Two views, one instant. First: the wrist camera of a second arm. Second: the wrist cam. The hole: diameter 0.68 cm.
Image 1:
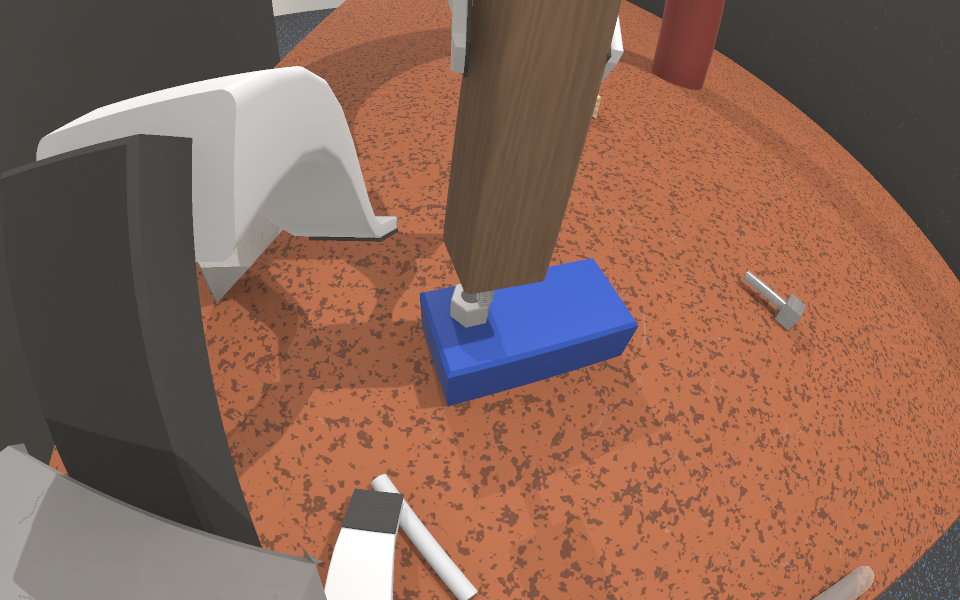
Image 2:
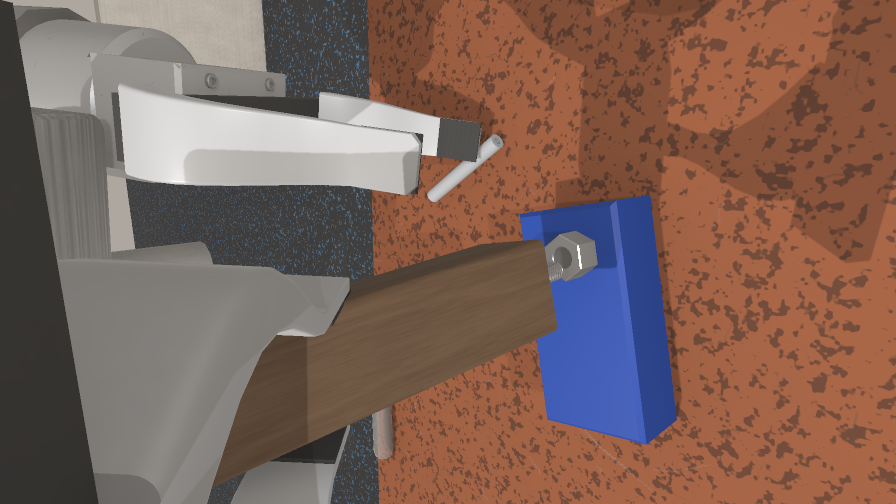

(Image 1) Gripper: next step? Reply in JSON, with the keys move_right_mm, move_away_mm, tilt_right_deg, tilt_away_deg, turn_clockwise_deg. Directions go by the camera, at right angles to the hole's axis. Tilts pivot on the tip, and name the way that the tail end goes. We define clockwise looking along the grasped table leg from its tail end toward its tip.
{"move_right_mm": -4.6, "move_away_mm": 0.9, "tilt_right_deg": -3, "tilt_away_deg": 0, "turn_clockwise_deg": 0}
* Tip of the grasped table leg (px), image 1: [484, 297]
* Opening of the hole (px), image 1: [471, 295]
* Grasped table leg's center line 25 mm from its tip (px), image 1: [495, 244]
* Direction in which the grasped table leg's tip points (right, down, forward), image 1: [-0.12, 0.64, 0.76]
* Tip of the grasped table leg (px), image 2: [556, 270]
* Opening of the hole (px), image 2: [561, 258]
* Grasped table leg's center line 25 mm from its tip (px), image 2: [503, 290]
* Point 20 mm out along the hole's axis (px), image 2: [520, 268]
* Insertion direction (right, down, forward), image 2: [0.74, -0.15, 0.65]
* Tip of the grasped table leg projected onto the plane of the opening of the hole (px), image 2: [556, 270]
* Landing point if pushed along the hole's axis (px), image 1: [484, 298]

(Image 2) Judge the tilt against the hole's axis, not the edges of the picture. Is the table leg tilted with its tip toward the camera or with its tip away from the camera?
It's tilted 2° with its tip toward the camera.

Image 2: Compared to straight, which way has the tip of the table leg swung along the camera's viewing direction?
Toward the camera
